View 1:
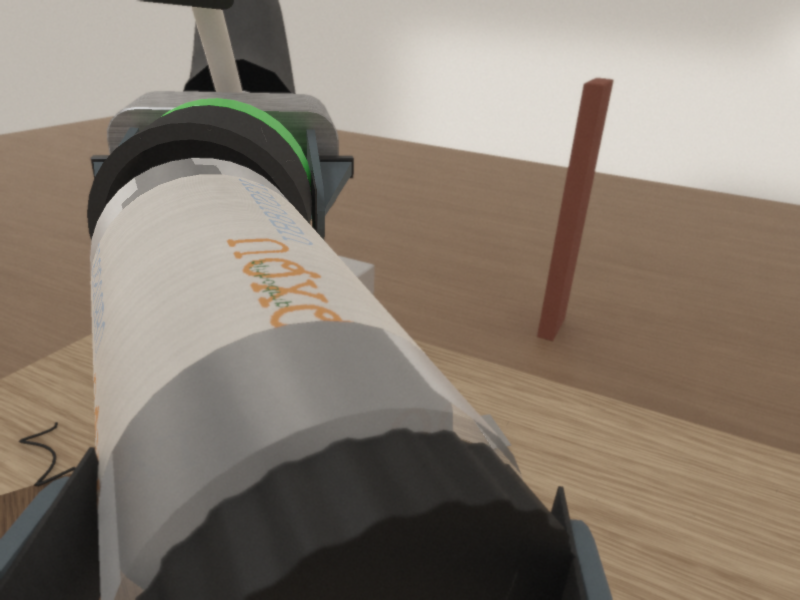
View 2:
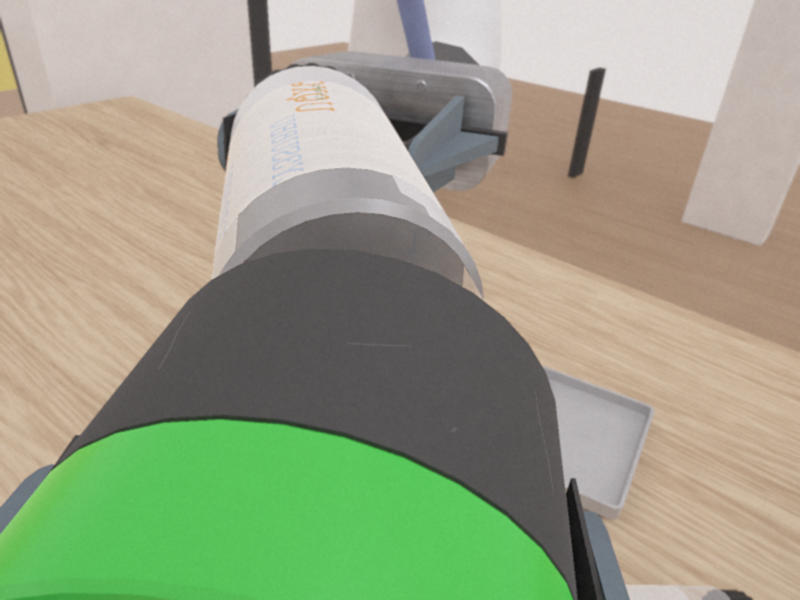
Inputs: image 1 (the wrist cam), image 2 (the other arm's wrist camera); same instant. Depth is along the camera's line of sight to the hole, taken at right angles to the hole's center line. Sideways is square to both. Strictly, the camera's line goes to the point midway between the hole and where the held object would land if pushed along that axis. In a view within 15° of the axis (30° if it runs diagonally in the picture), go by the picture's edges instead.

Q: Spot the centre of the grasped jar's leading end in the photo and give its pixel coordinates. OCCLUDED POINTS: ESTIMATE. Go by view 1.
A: x=203, y=256
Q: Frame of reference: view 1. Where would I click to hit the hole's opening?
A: x=201, y=232
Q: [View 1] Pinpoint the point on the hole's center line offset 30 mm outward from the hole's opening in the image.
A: x=181, y=268
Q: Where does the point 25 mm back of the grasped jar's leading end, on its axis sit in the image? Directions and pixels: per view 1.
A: x=218, y=293
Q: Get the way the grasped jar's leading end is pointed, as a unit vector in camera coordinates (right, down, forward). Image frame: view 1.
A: [-0.42, -0.44, 0.79]
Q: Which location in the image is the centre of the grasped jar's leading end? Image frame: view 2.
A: x=352, y=332
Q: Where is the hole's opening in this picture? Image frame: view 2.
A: x=352, y=425
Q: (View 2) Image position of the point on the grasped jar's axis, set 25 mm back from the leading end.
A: x=339, y=273
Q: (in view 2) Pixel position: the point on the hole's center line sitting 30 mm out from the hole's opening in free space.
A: x=380, y=326
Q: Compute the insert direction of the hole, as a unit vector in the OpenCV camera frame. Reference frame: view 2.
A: [-0.14, 0.54, -0.83]
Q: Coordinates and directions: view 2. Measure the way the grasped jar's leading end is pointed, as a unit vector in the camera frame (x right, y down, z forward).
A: [0.19, 0.53, -0.83]
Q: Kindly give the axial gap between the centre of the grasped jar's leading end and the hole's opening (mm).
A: 24.6
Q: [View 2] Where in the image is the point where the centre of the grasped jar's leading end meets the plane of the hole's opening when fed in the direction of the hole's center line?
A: x=323, y=414
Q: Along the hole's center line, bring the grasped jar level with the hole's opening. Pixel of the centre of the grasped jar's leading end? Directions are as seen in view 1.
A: x=217, y=228
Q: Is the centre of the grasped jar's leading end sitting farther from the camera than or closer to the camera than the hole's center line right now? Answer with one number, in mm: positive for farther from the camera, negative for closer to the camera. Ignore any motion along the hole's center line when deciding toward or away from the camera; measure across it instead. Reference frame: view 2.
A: -0.4
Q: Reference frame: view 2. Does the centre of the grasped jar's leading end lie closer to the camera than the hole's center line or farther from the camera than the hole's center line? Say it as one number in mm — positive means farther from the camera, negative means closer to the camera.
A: -0.4
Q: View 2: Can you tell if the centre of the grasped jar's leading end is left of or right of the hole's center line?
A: Left
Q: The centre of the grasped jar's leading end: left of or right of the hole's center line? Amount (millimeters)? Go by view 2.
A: 5.4 mm left
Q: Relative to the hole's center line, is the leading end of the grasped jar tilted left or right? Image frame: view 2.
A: Right
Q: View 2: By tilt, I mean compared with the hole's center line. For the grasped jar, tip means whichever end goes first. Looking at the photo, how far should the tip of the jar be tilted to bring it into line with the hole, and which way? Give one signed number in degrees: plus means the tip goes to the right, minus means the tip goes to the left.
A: -18°
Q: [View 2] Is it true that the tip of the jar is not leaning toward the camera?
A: No
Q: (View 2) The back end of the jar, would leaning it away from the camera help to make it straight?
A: No
